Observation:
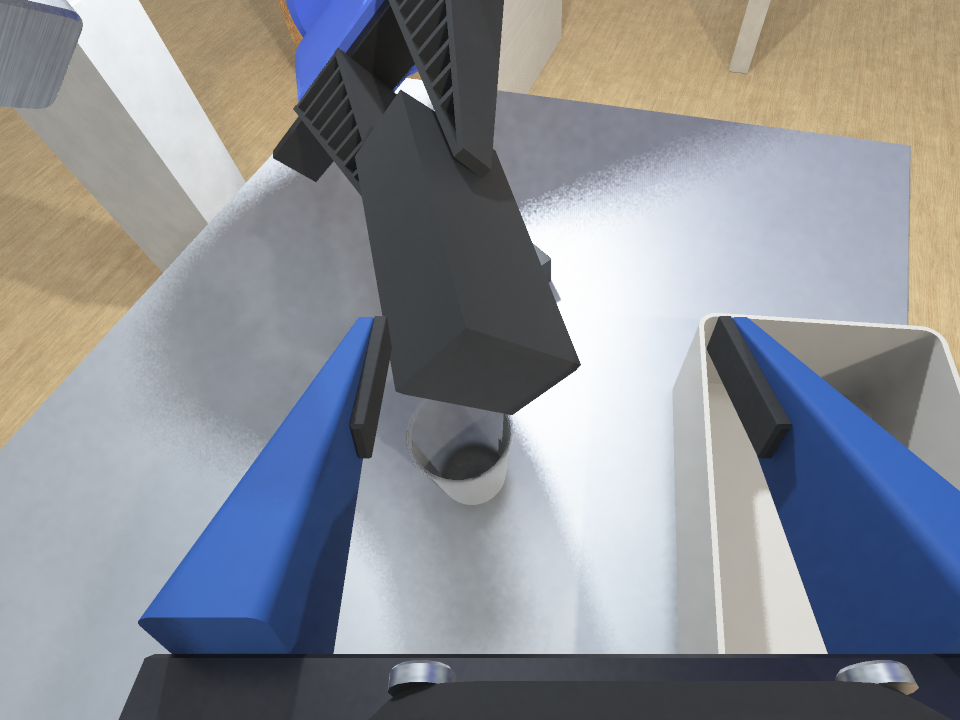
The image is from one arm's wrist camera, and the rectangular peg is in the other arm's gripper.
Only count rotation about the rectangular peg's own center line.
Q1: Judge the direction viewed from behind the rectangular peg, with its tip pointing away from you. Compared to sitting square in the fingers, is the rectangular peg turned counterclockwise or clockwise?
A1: clockwise
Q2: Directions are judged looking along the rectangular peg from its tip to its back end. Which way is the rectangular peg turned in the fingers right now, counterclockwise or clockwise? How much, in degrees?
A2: counterclockwise, 6.0°
